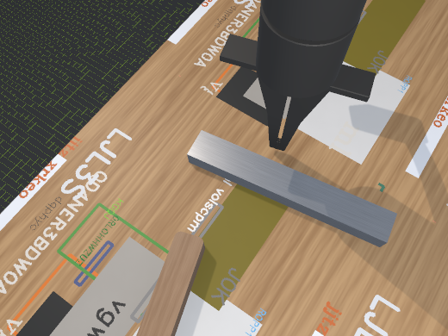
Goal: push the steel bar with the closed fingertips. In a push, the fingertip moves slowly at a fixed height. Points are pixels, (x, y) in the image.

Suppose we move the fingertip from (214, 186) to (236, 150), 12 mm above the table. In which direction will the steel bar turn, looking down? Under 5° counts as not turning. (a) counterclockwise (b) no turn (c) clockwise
c
